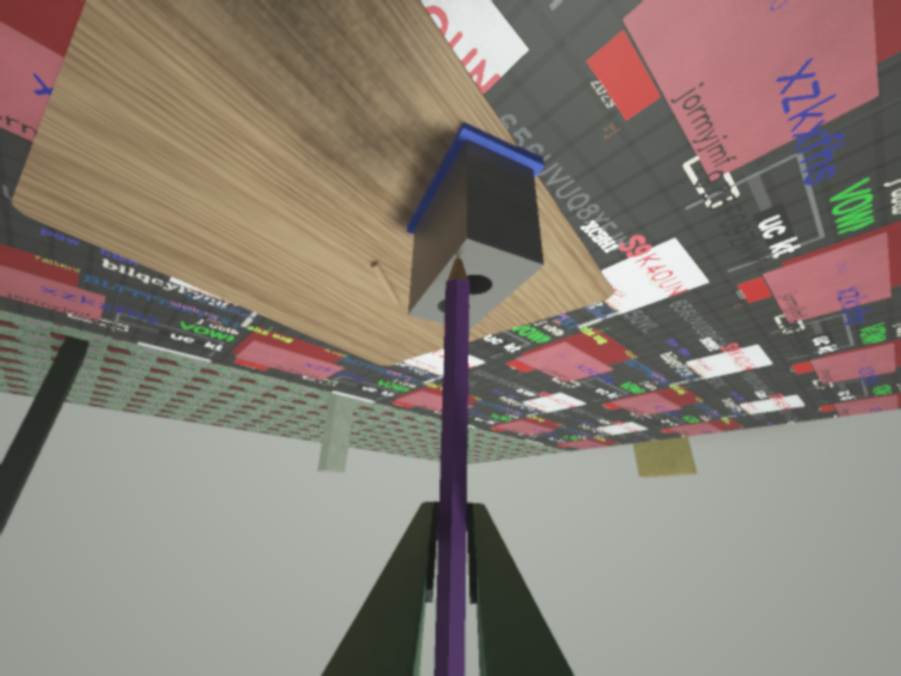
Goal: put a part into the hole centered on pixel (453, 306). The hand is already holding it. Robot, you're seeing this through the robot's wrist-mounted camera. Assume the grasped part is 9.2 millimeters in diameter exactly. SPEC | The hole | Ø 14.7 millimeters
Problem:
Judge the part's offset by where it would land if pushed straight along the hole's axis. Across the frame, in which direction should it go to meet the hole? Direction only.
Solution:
left
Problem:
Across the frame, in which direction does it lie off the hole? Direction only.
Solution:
right
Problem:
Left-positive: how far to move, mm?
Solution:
1.5 mm
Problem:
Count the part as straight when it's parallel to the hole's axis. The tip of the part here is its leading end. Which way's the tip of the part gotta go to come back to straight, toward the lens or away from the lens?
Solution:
Away
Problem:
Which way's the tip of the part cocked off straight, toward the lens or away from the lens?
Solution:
Toward
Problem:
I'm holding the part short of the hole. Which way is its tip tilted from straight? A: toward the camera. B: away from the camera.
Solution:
A
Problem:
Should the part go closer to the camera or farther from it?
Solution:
Farther
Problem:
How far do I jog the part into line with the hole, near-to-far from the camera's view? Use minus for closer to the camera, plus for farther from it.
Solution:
+41.2 mm
